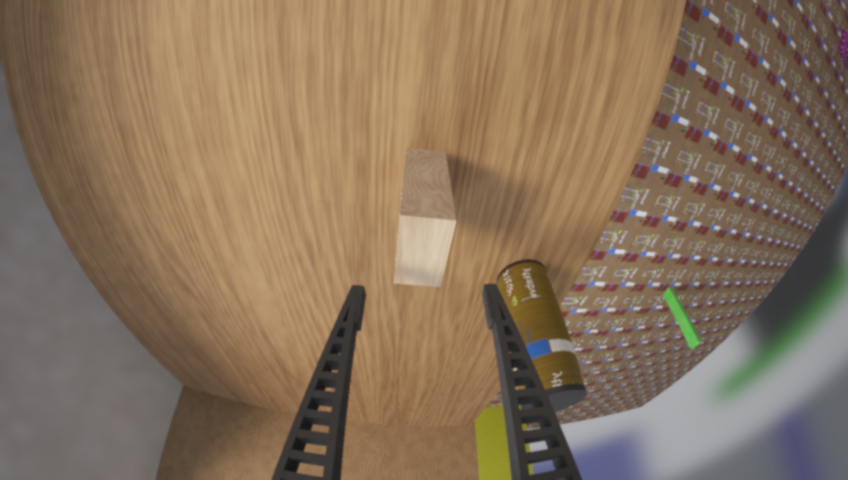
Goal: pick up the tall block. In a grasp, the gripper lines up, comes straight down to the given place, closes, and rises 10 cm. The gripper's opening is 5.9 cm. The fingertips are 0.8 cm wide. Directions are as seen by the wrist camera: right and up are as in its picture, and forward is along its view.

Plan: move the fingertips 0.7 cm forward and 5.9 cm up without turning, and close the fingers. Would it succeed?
No.

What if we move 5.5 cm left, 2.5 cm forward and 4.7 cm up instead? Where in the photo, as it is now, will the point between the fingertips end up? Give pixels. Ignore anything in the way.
[331, 203]

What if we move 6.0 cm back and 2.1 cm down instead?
[424, 381]

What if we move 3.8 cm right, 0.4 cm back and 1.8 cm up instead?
[501, 253]

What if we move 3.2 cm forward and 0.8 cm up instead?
[424, 268]

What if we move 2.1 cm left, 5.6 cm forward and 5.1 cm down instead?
[394, 348]

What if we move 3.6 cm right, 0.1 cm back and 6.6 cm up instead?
[494, 160]

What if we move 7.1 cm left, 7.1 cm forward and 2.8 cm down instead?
[330, 309]

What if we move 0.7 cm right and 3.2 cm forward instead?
[436, 281]
